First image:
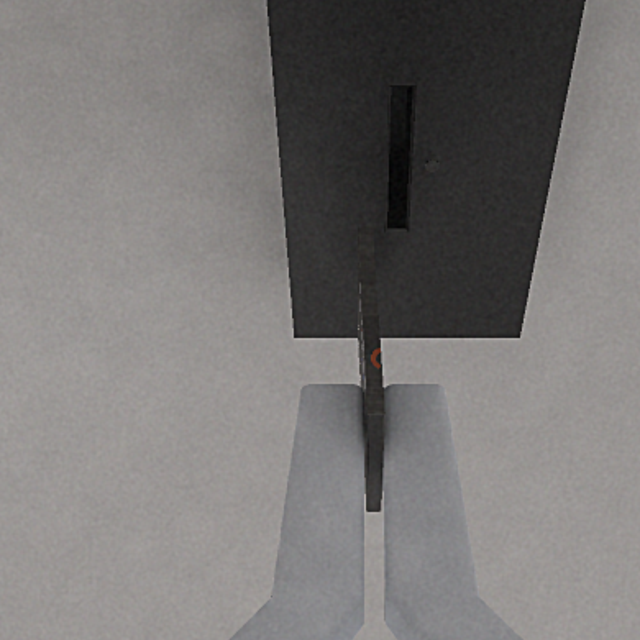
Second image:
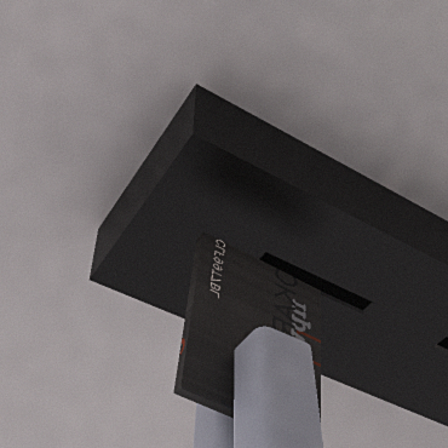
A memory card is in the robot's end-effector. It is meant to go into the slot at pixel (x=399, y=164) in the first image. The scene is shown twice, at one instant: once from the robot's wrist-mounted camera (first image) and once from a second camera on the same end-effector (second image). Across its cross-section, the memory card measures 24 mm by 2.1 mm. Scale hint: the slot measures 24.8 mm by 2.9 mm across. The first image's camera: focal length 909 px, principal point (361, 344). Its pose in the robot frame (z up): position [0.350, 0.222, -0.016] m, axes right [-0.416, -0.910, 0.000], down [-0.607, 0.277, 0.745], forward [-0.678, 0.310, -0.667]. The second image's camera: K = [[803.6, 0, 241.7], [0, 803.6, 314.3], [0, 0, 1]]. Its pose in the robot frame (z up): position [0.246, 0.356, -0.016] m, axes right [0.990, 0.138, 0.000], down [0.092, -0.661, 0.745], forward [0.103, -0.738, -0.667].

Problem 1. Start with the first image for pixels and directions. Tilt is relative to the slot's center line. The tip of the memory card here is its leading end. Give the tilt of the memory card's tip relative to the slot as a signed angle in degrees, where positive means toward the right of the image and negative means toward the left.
-2°
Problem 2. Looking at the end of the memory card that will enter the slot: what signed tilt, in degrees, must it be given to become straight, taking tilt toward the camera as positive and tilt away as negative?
-3°
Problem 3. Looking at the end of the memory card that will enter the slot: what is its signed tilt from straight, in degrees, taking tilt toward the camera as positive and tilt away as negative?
3°
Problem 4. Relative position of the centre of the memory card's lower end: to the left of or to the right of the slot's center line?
Left
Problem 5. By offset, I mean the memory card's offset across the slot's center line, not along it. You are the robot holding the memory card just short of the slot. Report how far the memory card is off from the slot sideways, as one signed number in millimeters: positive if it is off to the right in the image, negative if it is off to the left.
-5.4 mm
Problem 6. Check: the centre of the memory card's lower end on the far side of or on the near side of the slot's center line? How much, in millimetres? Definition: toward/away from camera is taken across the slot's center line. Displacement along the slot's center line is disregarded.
15.9 mm to the far side
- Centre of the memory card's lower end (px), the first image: (364, 283)
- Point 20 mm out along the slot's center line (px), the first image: (403, 260)
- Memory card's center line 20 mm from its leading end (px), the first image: (370, 391)
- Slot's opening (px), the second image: (316, 284)
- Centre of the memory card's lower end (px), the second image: (260, 264)
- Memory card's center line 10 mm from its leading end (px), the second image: (257, 308)
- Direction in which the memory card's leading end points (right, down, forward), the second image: [0.07, -0.75, 0.66]
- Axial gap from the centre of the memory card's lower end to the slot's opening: 7.7 mm
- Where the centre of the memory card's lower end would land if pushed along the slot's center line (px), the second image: (260, 234)
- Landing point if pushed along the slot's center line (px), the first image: (364, 248)
